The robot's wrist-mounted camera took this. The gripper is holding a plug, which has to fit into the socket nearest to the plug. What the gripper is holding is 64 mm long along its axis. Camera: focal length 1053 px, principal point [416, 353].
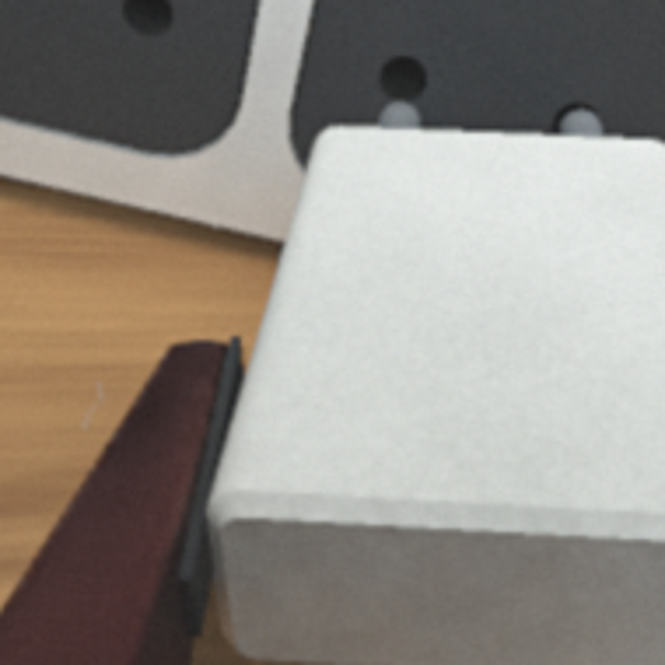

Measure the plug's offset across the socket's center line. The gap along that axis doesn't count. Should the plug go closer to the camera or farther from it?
Closer
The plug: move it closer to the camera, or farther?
Closer
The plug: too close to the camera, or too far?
Too far
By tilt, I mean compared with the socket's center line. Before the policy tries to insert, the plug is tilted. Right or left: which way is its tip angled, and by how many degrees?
Right, 2 degrees
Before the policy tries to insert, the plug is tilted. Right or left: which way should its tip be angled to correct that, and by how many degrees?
Left, 2 degrees
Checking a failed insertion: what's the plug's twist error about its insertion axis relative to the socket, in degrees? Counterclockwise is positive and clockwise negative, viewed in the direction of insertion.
14°
